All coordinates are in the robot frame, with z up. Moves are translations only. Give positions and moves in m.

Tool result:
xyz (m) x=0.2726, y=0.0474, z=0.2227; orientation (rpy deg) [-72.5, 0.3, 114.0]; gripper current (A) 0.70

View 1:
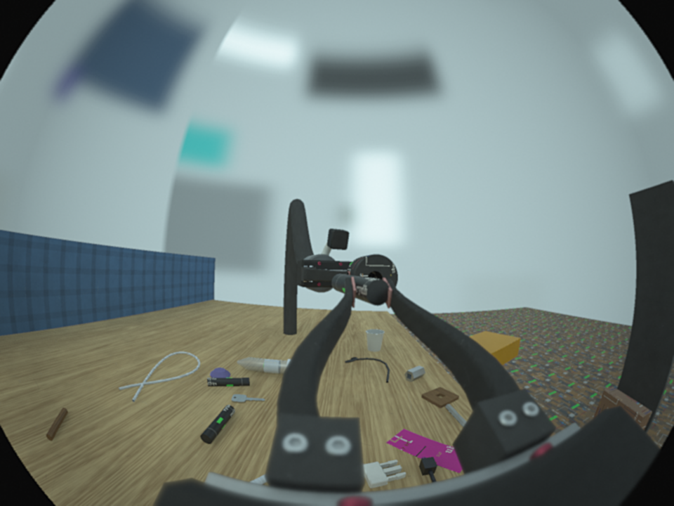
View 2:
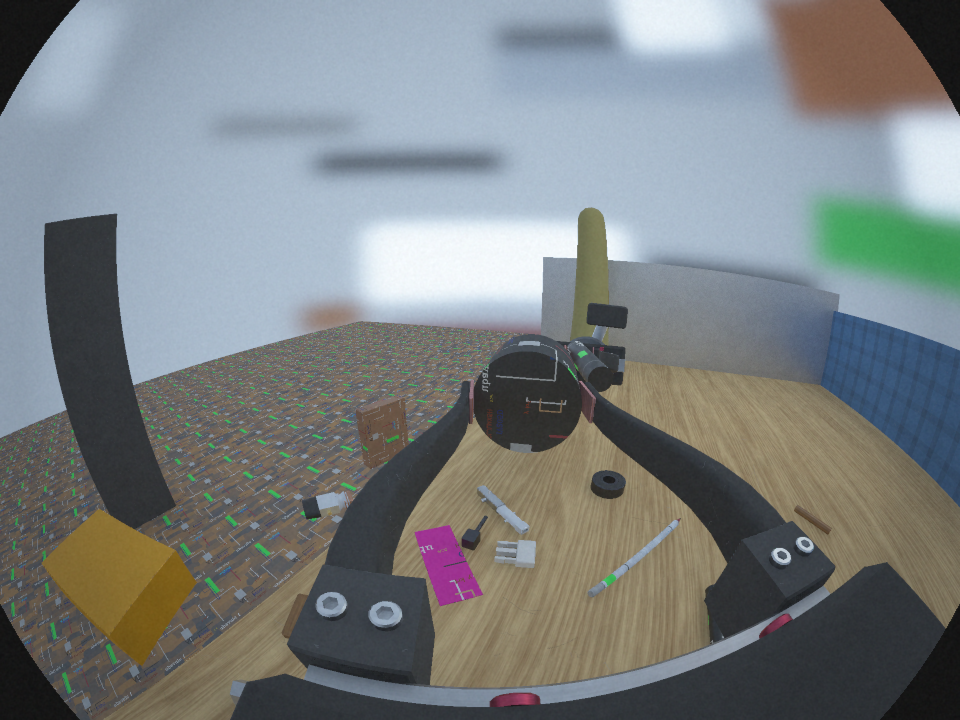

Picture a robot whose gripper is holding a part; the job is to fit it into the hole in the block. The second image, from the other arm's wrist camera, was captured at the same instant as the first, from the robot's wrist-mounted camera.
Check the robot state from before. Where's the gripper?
x=0.2726, y=0.0474, z=0.2227
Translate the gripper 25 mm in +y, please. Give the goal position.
x=0.2726, y=0.0724, z=0.2227
